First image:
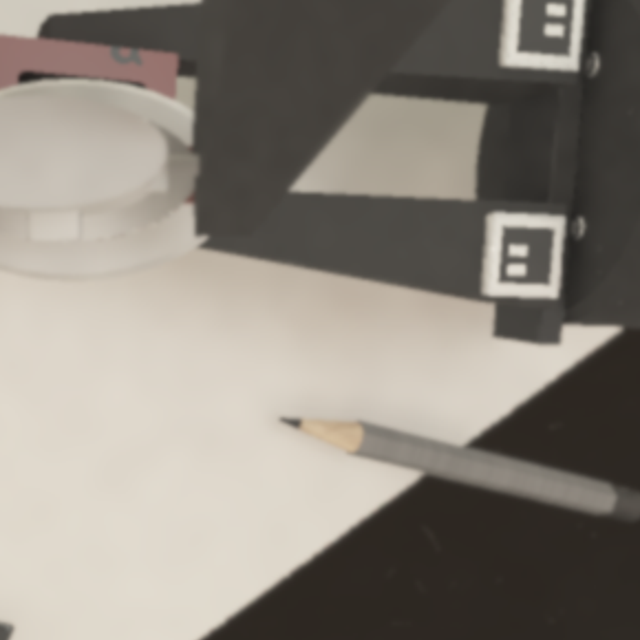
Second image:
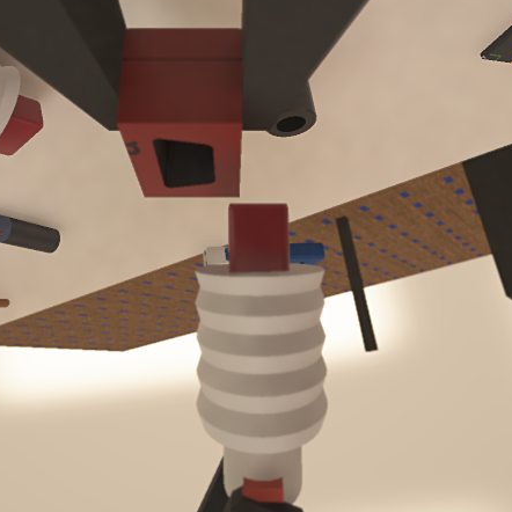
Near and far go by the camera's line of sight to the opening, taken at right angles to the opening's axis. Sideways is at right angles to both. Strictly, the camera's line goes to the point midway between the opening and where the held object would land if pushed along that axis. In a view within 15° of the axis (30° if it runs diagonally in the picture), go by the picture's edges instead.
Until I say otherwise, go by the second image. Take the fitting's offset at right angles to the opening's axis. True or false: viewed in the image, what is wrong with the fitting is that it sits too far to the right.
True
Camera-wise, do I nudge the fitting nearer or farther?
nearer
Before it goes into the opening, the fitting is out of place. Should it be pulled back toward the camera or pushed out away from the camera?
Pulled back
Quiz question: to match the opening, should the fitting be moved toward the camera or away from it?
Toward it
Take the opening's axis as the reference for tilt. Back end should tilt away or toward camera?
toward
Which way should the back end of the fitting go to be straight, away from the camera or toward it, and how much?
Toward the camera, 19 degrees.
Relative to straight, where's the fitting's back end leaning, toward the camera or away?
It's leaning away from the camera.
